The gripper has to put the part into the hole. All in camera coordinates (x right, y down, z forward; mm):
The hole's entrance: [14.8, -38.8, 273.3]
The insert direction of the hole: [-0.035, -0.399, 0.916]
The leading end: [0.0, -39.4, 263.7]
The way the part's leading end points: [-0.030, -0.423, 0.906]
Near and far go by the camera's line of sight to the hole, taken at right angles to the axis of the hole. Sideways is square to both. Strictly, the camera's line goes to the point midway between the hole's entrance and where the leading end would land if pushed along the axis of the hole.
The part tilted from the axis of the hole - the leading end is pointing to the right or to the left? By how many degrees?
right, 1 degree
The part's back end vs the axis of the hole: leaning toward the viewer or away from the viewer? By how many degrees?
away, 1 degree
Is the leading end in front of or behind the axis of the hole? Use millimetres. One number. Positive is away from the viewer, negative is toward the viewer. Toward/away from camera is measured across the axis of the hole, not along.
-7.8
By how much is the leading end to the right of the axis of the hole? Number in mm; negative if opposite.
-13.7
